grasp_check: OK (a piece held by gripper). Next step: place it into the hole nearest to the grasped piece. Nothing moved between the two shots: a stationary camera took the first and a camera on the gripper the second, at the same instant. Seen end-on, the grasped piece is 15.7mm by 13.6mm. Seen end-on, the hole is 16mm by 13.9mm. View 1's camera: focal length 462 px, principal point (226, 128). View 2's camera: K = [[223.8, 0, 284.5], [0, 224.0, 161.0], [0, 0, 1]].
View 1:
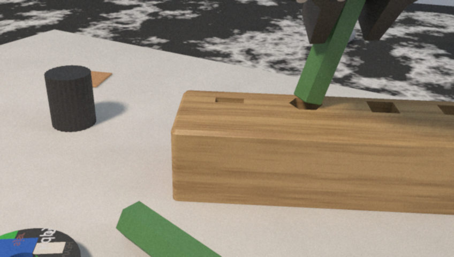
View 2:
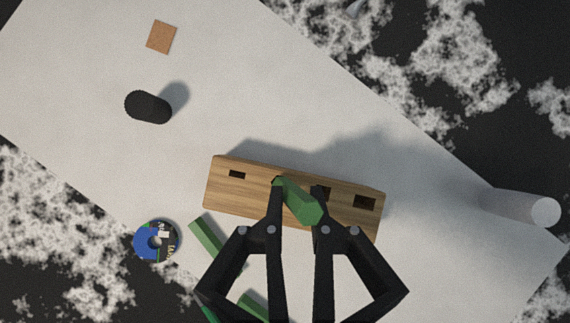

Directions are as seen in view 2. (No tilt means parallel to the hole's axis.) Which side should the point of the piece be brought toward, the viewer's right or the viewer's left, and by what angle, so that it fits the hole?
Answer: The viewer's right, 13°
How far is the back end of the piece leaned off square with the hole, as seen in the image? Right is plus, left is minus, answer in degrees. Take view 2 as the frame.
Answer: 13°
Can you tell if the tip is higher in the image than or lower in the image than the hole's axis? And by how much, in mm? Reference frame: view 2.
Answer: 0.2 mm lower
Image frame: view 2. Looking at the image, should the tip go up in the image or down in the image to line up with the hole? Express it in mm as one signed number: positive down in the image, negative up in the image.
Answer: -0.2
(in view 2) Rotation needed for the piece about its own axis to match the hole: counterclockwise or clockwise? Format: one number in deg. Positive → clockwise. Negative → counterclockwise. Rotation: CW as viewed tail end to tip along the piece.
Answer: 13
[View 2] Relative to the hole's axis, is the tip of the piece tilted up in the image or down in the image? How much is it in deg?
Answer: 5 deg up
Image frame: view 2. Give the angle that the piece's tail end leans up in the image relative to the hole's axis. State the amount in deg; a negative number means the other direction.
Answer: -5
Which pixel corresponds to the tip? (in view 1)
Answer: (308, 97)
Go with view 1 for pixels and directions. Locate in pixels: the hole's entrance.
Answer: (305, 103)
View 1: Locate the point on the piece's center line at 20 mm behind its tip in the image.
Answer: (324, 59)
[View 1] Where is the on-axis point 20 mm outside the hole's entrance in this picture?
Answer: (310, 63)
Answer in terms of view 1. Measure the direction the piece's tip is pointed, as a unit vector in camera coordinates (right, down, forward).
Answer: [-0.27, 0.84, 0.48]
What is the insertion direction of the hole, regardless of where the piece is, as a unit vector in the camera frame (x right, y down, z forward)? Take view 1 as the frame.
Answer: [-0.03, 0.89, 0.45]
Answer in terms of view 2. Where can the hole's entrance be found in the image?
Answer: (279, 183)
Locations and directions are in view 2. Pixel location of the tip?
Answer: (280, 184)
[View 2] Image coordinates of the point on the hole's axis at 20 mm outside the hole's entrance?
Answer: (279, 187)
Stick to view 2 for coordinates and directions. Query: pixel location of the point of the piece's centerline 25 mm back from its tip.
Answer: (288, 192)
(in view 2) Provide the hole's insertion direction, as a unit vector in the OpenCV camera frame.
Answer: [-0.02, -0.04, 1.00]
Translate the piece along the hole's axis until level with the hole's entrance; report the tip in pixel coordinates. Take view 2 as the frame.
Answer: (280, 184)
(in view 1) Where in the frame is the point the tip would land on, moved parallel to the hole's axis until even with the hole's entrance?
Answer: (307, 103)
